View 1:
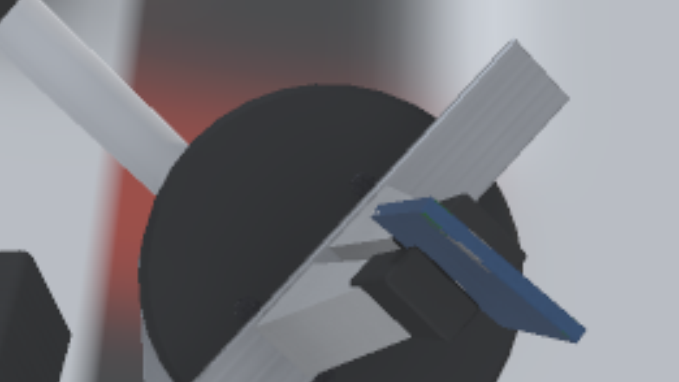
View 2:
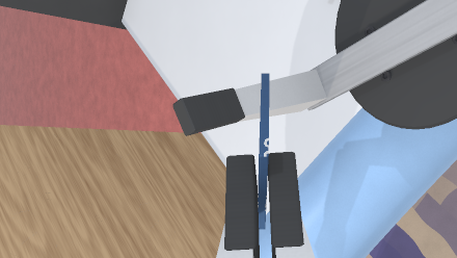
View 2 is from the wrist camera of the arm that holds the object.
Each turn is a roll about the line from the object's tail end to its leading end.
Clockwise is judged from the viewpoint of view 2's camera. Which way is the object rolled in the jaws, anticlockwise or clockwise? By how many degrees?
clockwise, 5.1°
